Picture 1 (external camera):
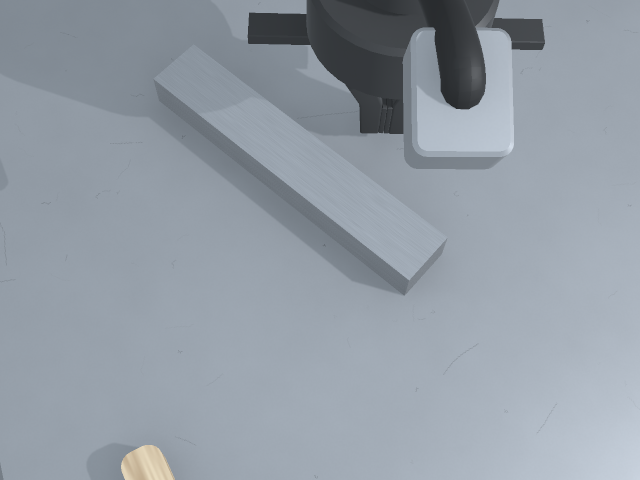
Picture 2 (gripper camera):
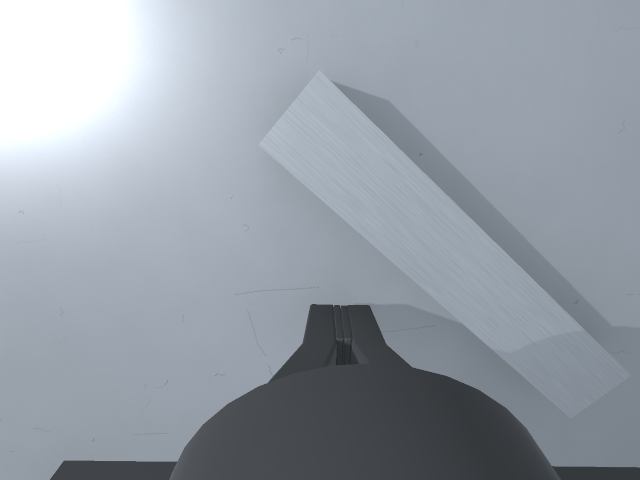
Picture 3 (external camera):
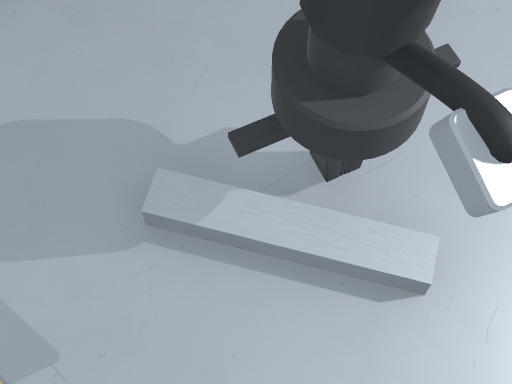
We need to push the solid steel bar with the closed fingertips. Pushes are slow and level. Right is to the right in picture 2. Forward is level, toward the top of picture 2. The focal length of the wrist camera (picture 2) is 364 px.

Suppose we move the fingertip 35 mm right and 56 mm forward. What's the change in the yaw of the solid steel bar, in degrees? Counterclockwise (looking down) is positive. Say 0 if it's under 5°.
-28

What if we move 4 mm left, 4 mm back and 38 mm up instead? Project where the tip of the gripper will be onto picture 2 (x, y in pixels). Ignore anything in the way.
[334, 414]

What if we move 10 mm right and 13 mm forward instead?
[367, 299]

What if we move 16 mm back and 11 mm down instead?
[337, 347]
